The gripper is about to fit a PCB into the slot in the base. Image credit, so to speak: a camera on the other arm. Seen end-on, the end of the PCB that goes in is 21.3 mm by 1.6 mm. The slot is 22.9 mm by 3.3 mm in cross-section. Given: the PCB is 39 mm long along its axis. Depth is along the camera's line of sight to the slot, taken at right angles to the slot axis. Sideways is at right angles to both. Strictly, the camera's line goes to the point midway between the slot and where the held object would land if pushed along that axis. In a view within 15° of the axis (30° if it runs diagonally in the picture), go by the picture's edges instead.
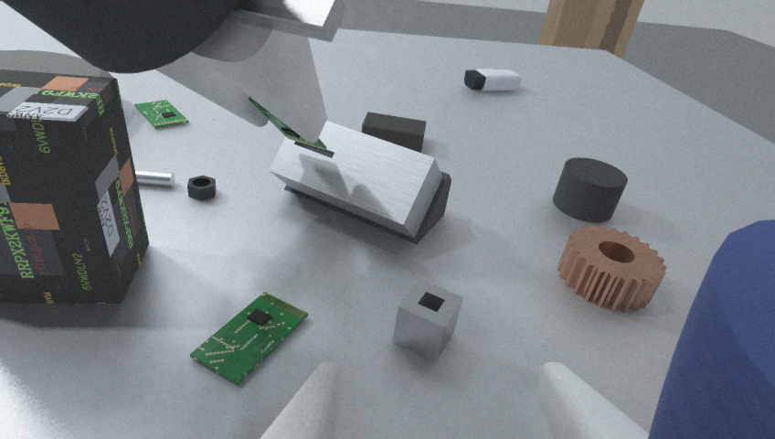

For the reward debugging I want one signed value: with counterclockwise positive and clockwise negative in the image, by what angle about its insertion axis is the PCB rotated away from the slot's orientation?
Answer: 3°
